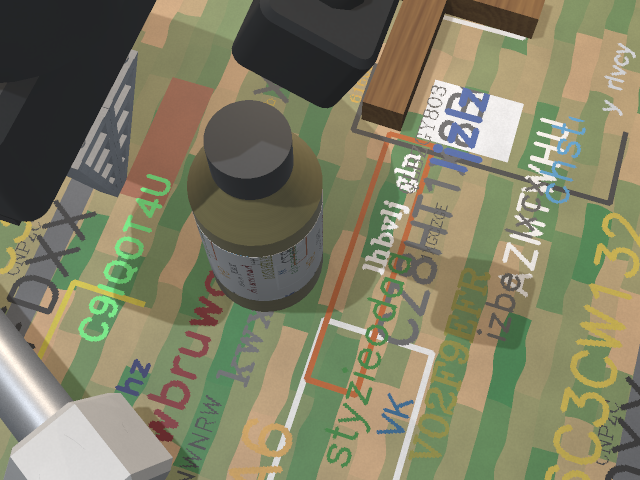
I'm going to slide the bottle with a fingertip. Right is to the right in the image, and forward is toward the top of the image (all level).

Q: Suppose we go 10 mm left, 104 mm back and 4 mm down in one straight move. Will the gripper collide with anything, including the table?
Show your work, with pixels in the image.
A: Path of the gripper's tip: (113, 185) to (64, 444)
Height above the table: 26 mm to 23 mm
After 81 mm, a finger hits the dumbbell at (57, 387).
Answer: Yes.
